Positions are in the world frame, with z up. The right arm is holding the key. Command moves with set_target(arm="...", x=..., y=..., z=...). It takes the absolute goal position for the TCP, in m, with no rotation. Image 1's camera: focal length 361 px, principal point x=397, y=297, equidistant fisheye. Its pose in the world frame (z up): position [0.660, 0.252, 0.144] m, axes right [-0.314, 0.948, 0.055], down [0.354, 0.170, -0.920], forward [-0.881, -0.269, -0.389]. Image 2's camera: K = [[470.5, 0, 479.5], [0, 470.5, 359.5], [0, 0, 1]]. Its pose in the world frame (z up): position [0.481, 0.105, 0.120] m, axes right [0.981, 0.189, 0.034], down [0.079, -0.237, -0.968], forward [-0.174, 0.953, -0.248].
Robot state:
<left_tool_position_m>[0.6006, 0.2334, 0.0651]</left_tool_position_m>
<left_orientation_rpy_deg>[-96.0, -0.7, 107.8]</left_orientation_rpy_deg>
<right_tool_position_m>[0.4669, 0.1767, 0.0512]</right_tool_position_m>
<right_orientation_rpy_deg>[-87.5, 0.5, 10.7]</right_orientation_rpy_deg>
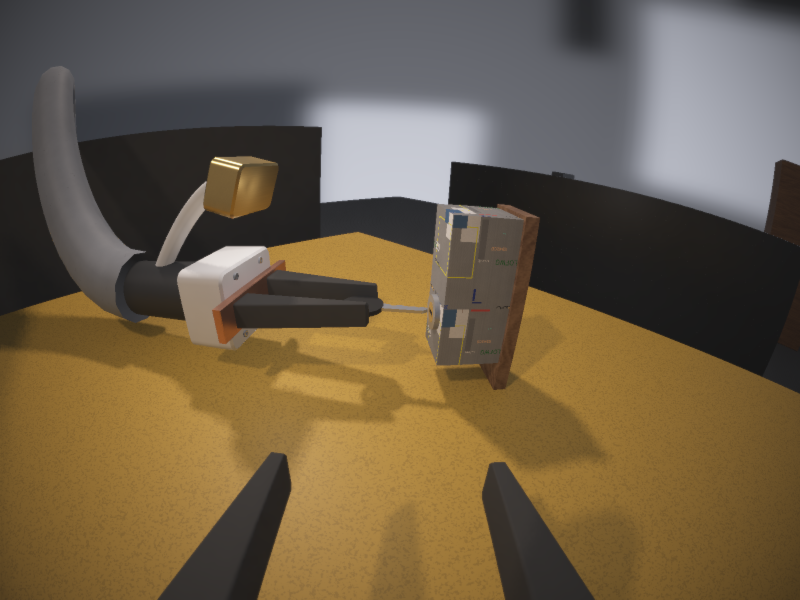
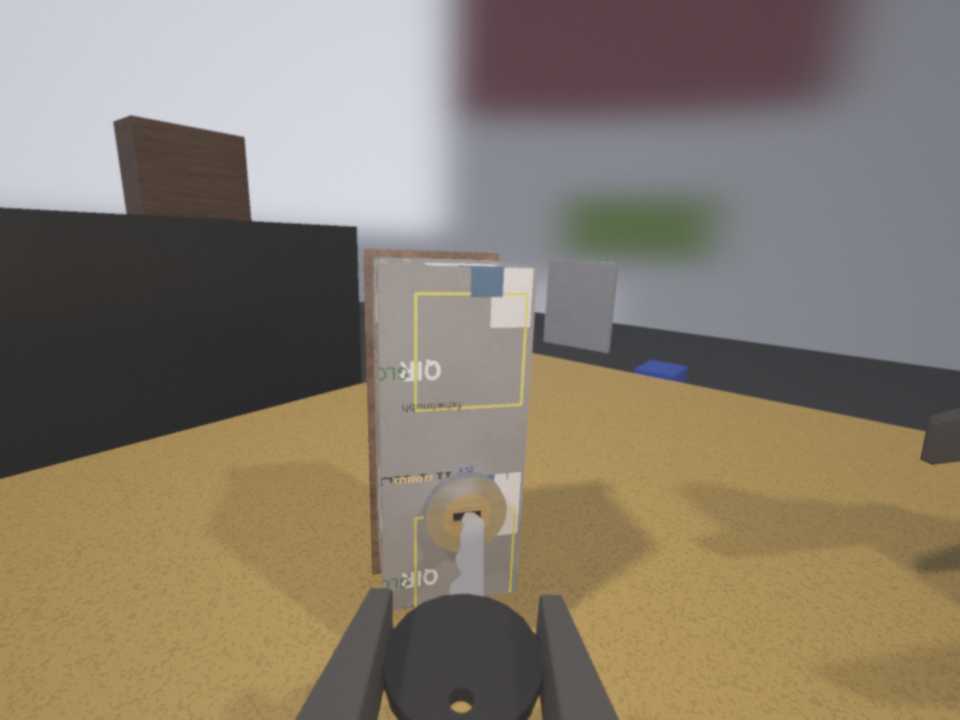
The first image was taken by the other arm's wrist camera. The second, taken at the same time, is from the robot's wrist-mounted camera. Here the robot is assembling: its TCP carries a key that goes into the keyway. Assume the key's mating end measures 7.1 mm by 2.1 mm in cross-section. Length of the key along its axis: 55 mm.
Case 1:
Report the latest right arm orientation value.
[-87.5, 0.5, 10.7]

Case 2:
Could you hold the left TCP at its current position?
set_target(arm="left", x=0.6006, y=0.2334, z=0.0651)

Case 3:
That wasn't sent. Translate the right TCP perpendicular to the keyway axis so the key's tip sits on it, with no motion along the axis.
set_target(arm="right", x=0.4668, y=0.1767, z=0.0498)
